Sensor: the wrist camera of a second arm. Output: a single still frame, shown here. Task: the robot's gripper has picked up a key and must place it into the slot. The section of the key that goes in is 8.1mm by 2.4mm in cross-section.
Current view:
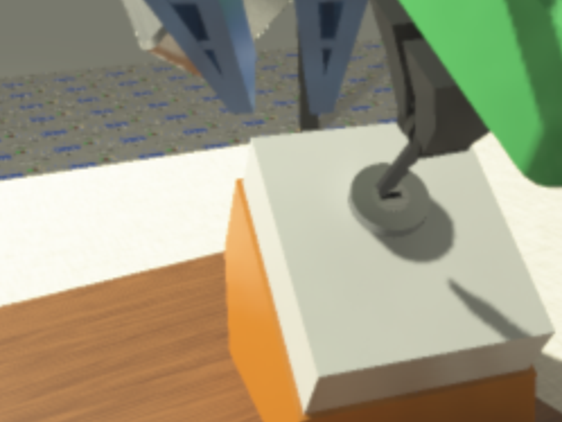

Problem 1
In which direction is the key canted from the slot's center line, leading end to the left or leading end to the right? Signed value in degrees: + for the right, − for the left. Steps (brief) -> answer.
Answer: Leading end at [381, 194]
20 mm back along its center line: [410, 156]
If it were straight, that would be at [394, 159]
The difference has a component of 14.0 px to the right
At about 2.99 px/mm, that's 14.0 / 2.99 = 4.7 mm
Its rear end leans asin(4.7 / 20) = 14° that way, so its leading end points to the left
=> -14
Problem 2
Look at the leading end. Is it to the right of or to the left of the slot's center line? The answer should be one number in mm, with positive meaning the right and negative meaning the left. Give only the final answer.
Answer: -3.3
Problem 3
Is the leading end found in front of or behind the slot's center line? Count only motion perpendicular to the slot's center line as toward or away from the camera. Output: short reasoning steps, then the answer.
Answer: Leading end at [381, 194], slot at [390, 195]
Gap along the axis ≈ 7.9 mm
Pushed straight in, it lands at [376, 206]
Its miss has a component of 15.7 px toward the viewer
Scale that way ≈ 2.21 px/mm
Offset = 15.7 / 2.21 = 7.1 mm
=> In front
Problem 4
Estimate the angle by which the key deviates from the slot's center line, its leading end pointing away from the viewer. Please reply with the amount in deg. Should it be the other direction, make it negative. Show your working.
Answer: Leading end at [381, 194]
20 mm back along its center line: [410, 156]
If it were straight, that would be at [394, 159]
The difference has a component of 10.3 px away from the viewer
At about 2.26 px/mm, that's 10.3 / 2.26 = 4.6 mm
Its rear end leans asin(4.6 / 20) = 13° that way, so its leading end points toward the viewer
=> -13
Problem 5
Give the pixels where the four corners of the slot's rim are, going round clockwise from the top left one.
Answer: [378, 193], [400, 191], [402, 197], [381, 200]
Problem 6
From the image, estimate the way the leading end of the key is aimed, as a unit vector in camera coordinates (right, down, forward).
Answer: [-0.47, 0.67, 0.58]
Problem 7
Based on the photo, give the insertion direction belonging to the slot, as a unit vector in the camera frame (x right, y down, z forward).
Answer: [-0.19, 0.62, 0.76]
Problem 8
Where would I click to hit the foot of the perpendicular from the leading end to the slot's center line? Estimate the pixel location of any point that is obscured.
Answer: [395, 182]
